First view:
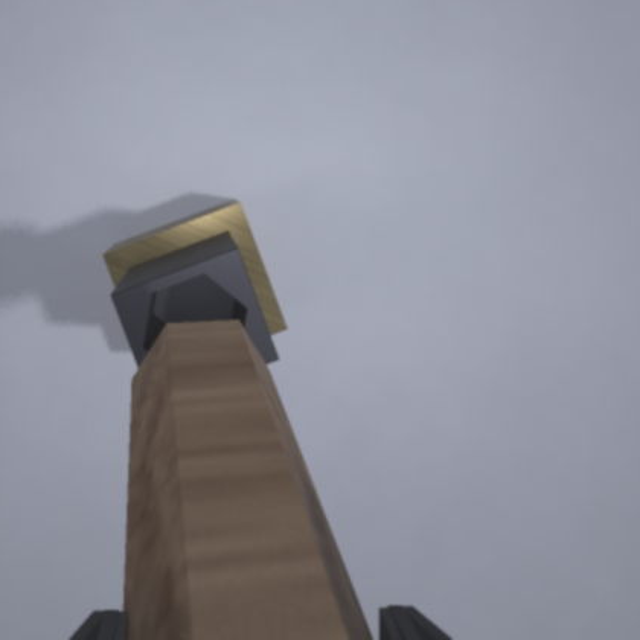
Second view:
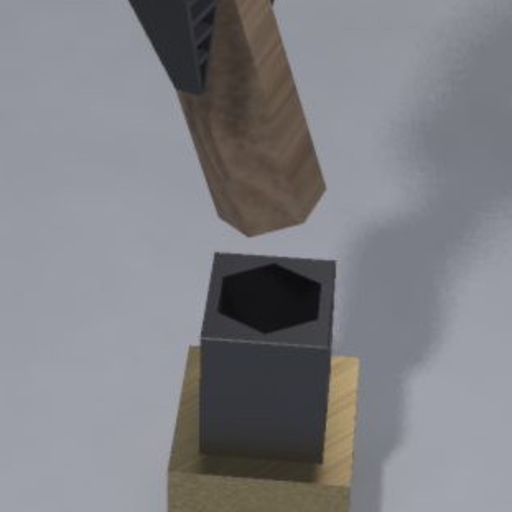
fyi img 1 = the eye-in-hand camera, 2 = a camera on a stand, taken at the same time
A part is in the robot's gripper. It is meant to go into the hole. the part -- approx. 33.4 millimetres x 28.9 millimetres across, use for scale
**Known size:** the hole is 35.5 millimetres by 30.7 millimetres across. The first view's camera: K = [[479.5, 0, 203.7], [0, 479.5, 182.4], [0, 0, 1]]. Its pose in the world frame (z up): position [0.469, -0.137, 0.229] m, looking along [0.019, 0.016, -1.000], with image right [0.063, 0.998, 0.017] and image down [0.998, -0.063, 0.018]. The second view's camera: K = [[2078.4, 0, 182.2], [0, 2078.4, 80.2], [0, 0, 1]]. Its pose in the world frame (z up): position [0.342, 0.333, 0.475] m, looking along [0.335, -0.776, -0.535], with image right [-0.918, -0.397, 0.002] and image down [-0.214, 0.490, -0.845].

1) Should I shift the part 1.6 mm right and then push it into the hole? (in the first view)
Not yet. That move goes the wrong way. Swing the part's rear end 6 deg left and 15 deg towards the camera, pivoting on its tip. Roll it 21 deg counterclockwise, as seen from its rear end. Move the part 1.6 mm left. Then push it straight in.
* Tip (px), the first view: (201, 374)
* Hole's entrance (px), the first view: (195, 328)
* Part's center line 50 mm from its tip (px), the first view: (242, 608)
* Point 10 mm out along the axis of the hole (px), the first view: (195, 338)
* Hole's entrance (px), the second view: (269, 297)
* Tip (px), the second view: (272, 203)
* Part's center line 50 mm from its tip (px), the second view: (228, 63)
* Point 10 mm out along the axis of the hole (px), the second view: (270, 271)
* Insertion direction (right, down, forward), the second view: [0.00, 0.85, 0.53]
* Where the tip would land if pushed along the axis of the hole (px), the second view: (269, 301)
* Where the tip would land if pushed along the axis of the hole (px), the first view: (200, 326)
